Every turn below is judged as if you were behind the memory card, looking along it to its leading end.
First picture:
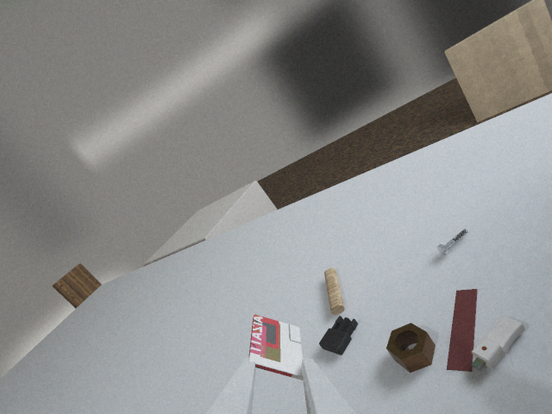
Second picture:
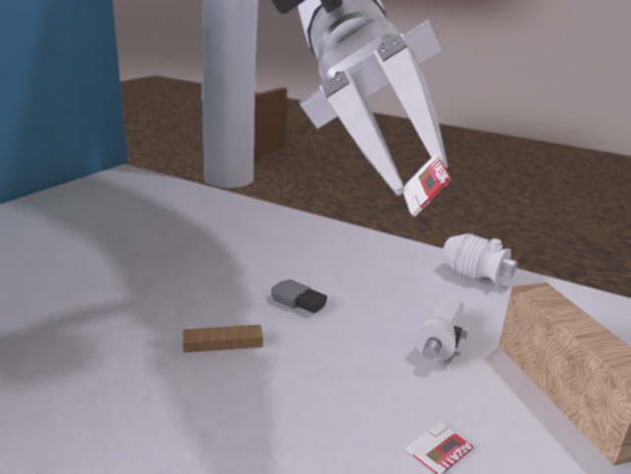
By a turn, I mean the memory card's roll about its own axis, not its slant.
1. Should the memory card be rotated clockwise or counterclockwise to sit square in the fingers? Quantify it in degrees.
Counterclockwise, 18°
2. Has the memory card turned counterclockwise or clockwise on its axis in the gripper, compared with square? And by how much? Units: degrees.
Clockwise, 18°
